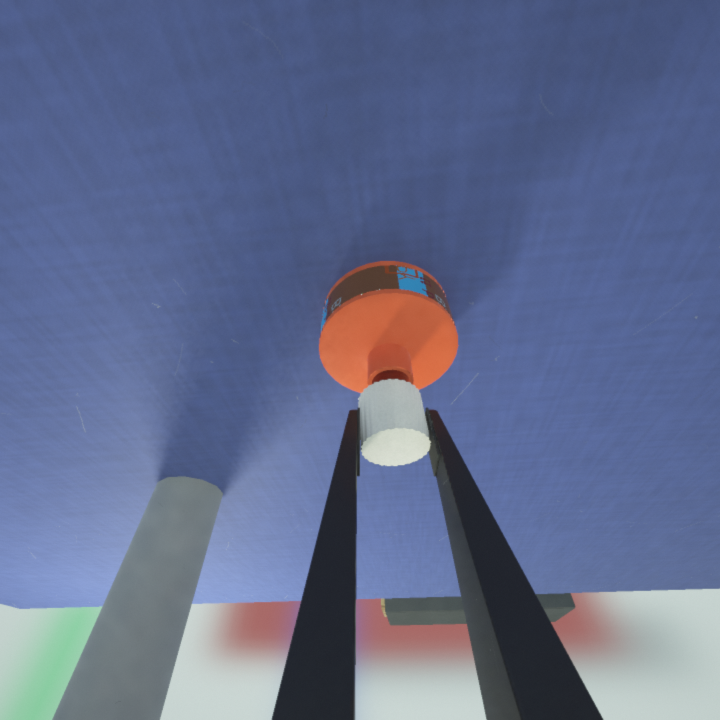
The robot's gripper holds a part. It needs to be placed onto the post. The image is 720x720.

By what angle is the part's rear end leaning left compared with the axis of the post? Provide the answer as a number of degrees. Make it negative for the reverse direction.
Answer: -2
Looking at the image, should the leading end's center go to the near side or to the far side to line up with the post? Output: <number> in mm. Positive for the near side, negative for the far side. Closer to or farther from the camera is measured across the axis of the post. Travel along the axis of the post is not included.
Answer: 2
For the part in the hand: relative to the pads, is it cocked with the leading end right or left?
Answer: left
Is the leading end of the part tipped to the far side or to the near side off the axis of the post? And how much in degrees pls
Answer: 0°
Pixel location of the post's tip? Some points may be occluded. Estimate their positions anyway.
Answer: (390, 382)
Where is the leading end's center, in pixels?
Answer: (389, 400)
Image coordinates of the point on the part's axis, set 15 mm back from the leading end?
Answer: (393, 431)
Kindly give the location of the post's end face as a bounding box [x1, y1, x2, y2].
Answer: [367, 366, 413, 397]
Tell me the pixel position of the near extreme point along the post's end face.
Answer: (389, 366)
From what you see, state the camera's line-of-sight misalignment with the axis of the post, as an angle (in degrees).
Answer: 48
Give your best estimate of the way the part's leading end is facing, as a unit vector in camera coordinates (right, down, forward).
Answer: [-0.04, -0.70, 0.72]
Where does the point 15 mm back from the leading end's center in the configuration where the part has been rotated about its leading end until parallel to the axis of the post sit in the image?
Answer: (392, 431)
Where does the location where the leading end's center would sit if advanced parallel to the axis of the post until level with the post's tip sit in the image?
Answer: (388, 386)
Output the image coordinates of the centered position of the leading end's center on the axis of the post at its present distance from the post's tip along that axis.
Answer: (391, 396)
